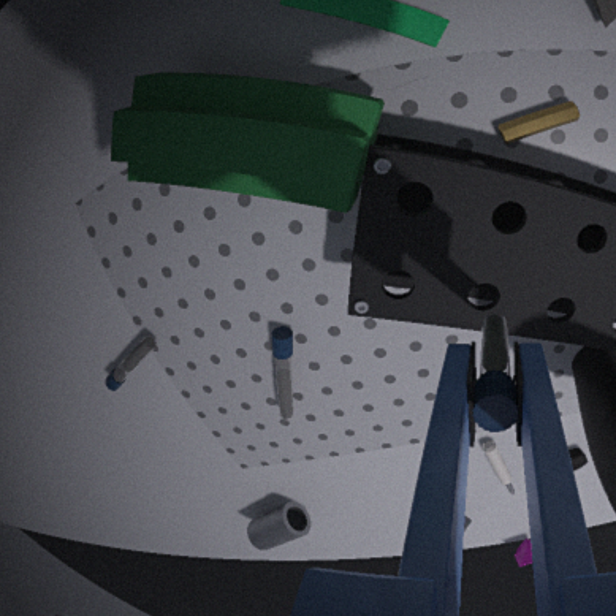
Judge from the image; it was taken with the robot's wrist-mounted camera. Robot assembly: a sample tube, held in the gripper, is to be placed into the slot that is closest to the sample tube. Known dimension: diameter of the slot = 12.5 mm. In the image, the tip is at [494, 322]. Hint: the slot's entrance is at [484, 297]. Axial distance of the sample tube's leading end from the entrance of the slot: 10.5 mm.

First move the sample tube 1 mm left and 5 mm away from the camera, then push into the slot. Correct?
Not yet. That move goes the wrong way. Tilt the sample tube's tail end 5.6° right and 15.7° away from the camera, pivoting on its tip. Shift the sample tube 1 mm left and 5 mm toward the camera. Then push it straight in.
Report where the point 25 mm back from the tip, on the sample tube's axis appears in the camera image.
[495, 351]
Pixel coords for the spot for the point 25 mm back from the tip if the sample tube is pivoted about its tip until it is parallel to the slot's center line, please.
[507, 366]
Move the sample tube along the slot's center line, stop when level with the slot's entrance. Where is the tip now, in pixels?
[490, 307]
